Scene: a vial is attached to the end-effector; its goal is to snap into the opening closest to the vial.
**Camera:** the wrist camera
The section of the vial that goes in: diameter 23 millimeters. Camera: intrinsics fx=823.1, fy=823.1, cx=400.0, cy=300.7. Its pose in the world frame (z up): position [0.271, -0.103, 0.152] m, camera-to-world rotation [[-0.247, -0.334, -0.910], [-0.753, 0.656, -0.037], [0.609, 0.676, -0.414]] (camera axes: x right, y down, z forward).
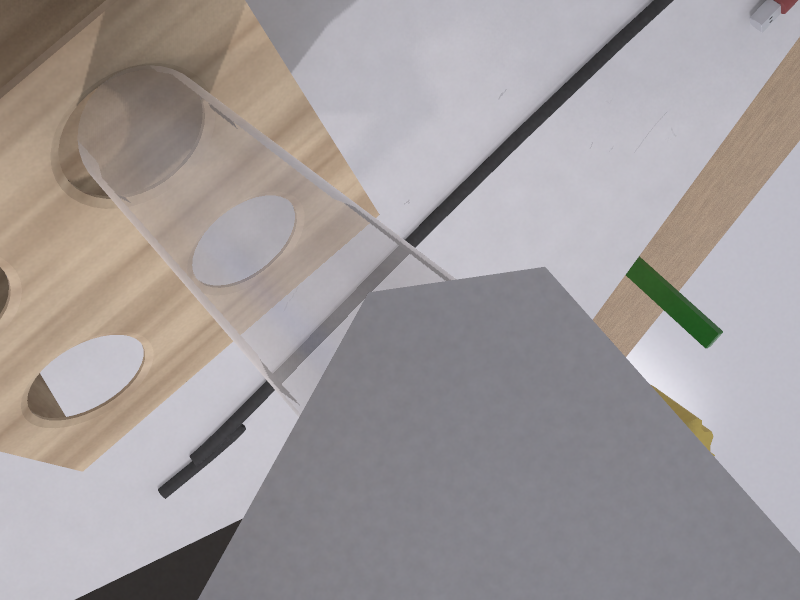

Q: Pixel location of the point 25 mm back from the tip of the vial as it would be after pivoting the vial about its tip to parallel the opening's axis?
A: (225, 228)

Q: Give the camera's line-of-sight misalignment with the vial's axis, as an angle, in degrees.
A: 29°

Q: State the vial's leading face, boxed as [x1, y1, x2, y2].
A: [83, 71, 204, 189]

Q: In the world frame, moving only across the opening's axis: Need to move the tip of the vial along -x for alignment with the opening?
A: Yes

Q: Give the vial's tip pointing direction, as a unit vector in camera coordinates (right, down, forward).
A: [-0.58, -0.49, 0.66]

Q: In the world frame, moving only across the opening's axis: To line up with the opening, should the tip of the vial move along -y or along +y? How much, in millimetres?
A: +y, 2.2 mm

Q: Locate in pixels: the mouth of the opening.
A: (137, 140)

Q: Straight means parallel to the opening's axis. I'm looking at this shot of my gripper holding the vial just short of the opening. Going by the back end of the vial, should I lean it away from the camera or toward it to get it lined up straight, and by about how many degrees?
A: Away from the camera, 17°

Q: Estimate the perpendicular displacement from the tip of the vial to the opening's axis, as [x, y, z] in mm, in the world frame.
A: [-3.4, 2.2, 0.0]

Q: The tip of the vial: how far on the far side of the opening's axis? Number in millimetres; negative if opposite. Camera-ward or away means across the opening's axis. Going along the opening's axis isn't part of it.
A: -3.6

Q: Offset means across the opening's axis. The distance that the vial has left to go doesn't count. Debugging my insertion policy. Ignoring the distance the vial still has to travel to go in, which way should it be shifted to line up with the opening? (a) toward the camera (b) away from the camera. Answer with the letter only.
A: b

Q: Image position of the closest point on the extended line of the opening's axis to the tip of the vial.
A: (147, 151)

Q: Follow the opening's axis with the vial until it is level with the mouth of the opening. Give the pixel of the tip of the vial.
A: (137, 120)

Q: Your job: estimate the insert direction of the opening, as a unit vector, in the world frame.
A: [0.00, 0.00, -1.00]

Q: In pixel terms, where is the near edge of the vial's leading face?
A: (107, 85)

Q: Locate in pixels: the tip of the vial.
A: (146, 132)

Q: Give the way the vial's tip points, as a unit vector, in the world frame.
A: [-0.29, 0.09, -0.95]

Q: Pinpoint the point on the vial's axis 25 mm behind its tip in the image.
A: (210, 192)
